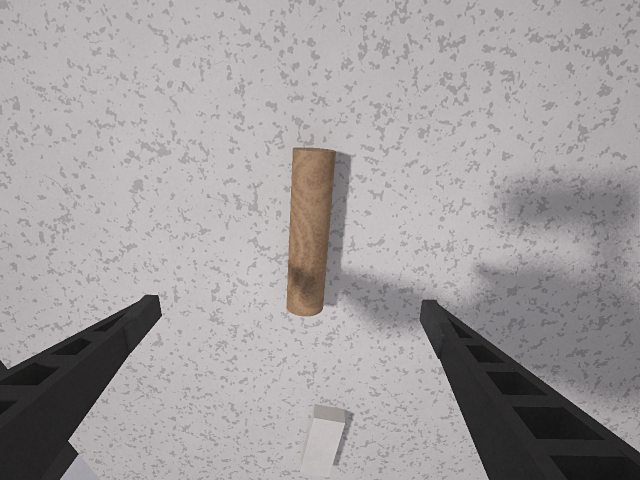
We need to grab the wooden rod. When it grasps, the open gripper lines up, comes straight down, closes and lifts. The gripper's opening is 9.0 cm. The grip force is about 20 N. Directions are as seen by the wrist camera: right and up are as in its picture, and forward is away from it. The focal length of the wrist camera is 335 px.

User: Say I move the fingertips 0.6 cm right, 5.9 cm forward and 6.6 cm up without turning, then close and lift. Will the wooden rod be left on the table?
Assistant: No

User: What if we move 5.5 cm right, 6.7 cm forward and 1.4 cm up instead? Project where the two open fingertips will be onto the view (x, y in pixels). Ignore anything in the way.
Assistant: (320, 255) and (484, 257)

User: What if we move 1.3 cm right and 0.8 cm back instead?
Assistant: (188, 310) and (467, 315)

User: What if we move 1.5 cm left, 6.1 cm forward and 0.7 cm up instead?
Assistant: (187, 269) and (357, 272)

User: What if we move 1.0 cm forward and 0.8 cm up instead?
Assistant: (174, 279) and (412, 283)

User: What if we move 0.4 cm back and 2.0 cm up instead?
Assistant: (155, 248) and (424, 252)

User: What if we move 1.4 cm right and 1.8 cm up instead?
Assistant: (202, 252) and (461, 256)

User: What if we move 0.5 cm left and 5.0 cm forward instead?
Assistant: (198, 285) and (380, 288)

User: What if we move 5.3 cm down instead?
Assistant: (161, 457) and (420, 462)
